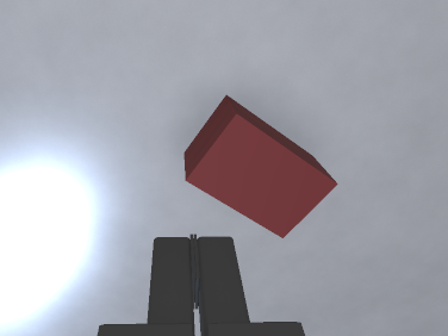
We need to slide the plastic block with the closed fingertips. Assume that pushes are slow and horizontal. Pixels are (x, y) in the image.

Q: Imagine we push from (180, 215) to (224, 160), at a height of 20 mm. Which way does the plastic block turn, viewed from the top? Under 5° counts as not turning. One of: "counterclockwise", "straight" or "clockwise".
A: clockwise

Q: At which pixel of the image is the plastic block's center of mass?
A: (254, 167)
